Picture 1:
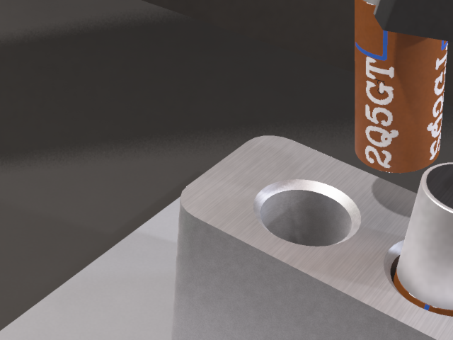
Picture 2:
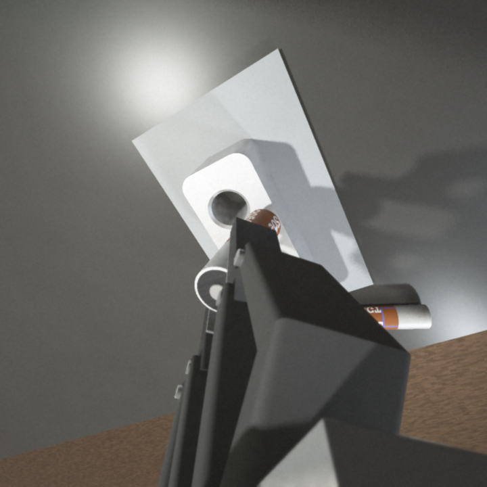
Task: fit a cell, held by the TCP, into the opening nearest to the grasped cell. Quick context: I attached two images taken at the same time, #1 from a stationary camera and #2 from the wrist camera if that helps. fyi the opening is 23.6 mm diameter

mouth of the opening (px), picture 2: (228, 209)

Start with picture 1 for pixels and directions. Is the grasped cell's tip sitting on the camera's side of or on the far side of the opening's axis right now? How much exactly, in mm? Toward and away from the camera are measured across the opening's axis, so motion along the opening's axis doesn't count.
13.2 mm to the far side
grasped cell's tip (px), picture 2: (262, 225)
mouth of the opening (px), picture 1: (307, 211)

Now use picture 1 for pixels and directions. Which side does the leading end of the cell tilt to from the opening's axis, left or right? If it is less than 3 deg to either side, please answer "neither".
right
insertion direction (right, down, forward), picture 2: [0.13, -0.48, 0.87]
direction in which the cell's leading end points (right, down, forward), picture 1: [0.10, 0.80, 0.59]
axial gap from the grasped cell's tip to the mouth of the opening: 15.3 mm
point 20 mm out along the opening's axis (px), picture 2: (223, 223)

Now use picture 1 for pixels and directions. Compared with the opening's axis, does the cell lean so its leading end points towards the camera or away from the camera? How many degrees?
4 deg away

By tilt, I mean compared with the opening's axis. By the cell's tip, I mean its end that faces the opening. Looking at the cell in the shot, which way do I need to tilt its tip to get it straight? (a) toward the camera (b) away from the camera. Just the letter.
a
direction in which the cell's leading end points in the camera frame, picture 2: [0.29, -0.41, 0.86]
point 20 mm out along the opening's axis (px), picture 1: (318, 145)

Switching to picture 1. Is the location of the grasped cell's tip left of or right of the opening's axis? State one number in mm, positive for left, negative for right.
-18.8

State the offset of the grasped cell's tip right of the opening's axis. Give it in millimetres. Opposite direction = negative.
+18.8
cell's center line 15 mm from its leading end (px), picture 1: (398, 98)
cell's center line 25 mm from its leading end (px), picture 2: (251, 243)
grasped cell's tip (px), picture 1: (396, 149)
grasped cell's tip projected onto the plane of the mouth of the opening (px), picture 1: (384, 197)
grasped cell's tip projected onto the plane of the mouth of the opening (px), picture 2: (264, 215)
